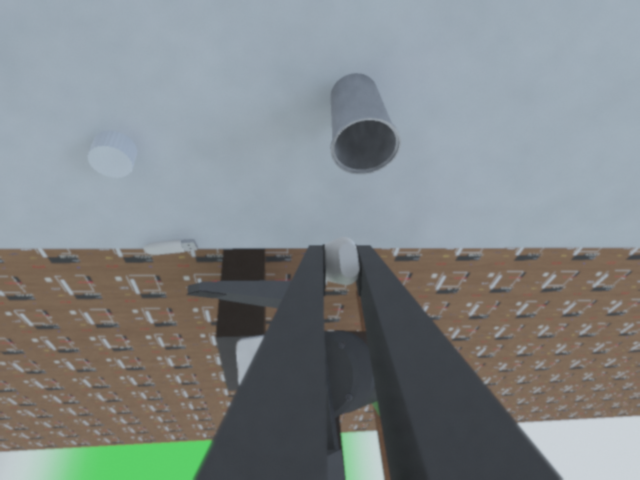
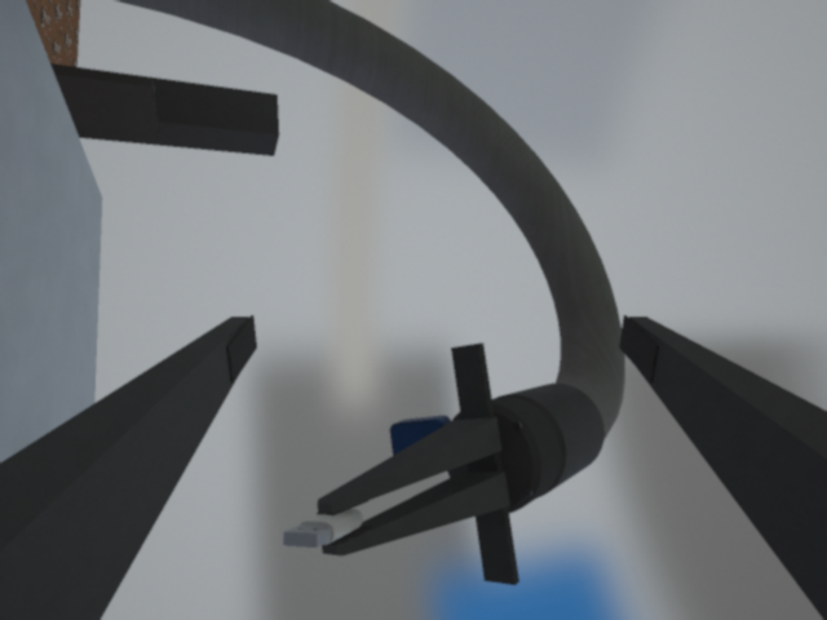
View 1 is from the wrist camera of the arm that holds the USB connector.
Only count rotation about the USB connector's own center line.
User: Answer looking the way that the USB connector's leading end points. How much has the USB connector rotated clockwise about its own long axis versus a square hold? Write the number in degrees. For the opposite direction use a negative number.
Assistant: -6
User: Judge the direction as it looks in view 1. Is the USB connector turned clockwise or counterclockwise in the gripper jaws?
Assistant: counterclockwise
